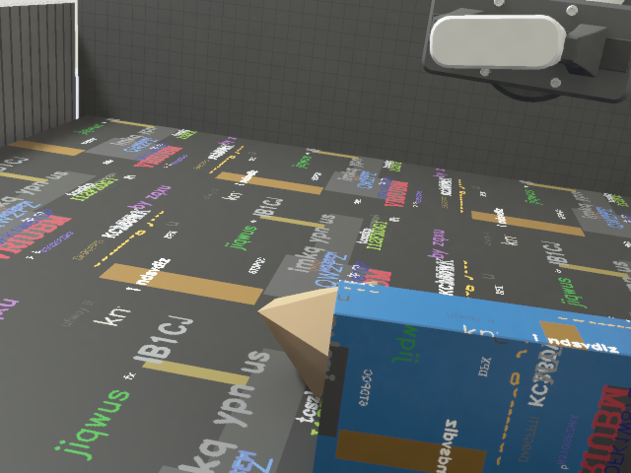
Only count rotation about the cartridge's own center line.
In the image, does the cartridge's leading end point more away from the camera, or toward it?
toward

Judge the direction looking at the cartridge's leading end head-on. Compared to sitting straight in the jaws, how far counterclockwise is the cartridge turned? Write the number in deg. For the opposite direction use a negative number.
8

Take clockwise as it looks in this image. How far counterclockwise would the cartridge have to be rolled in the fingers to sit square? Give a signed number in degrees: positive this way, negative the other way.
-8

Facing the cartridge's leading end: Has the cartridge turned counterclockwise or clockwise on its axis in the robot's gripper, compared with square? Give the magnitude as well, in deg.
counterclockwise, 8°

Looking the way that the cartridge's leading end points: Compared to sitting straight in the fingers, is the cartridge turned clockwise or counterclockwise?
clockwise
